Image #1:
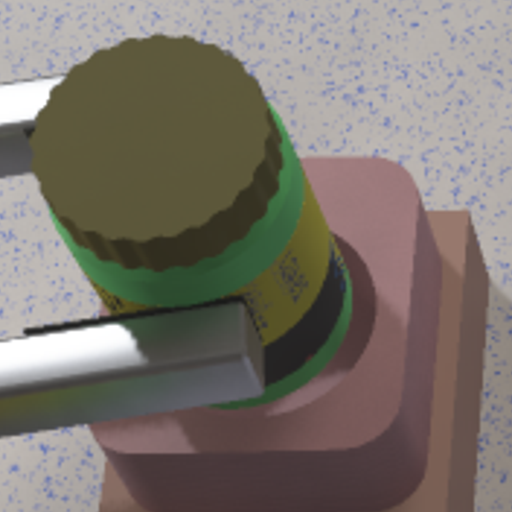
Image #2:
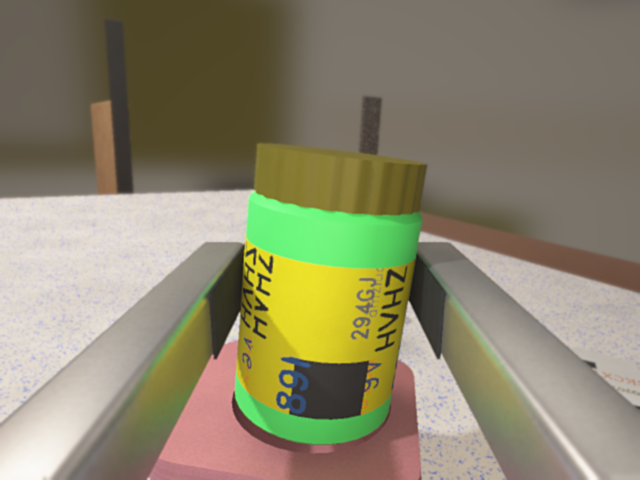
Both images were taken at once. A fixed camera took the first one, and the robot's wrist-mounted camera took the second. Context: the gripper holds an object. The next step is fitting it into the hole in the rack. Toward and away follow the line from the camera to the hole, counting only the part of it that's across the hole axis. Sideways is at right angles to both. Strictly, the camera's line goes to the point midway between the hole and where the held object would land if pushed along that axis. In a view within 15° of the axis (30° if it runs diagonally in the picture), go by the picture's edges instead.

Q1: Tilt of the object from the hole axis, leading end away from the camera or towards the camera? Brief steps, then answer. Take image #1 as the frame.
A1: If it were straight, the object would be seen about 34° from end-on
It's seen about 30° from end-on
Its tail end leans 34 - 30 = 4° towards the camera, so its leading end points away from the camera
Answer: Away

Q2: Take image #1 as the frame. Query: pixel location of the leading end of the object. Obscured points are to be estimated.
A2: [243, 312]

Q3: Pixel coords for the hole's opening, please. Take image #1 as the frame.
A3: [260, 315]

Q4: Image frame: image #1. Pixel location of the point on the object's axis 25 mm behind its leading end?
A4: [214, 257]

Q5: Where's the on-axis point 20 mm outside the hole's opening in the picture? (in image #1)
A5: [237, 266]

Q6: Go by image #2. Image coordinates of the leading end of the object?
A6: [312, 395]

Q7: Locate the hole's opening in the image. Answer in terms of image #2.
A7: [311, 396]

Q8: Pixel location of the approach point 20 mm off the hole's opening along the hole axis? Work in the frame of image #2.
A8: [314, 338]

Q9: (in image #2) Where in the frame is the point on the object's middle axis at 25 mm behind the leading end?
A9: [321, 320]

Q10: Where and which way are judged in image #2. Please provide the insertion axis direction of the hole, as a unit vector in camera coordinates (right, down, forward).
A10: [-0.05, 0.97, 0.25]

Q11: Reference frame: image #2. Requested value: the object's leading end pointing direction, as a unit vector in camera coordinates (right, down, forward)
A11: [-0.12, 0.96, 0.24]

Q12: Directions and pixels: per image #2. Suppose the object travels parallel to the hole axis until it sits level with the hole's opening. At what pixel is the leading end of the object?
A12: [312, 402]

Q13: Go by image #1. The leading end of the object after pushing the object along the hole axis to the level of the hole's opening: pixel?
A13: [246, 318]

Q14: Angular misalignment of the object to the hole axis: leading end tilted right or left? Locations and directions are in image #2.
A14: Left
